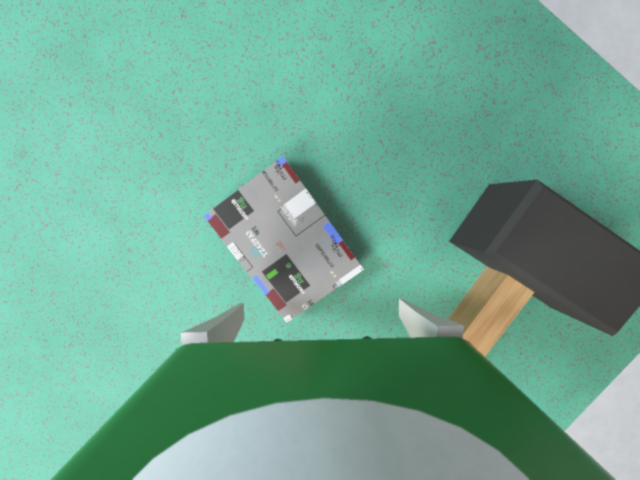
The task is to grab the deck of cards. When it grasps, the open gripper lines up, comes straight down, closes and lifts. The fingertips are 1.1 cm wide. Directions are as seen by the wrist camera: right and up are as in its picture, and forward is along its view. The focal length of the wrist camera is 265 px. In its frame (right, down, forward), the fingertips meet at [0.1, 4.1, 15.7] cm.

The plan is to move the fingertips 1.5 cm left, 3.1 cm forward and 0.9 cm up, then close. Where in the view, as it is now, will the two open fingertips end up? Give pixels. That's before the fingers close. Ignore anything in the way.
[235, 287] and [364, 283]

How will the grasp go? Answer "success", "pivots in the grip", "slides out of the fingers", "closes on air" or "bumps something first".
slides out of the fingers

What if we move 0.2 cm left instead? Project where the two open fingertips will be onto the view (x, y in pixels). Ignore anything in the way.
[240, 311] and [395, 307]
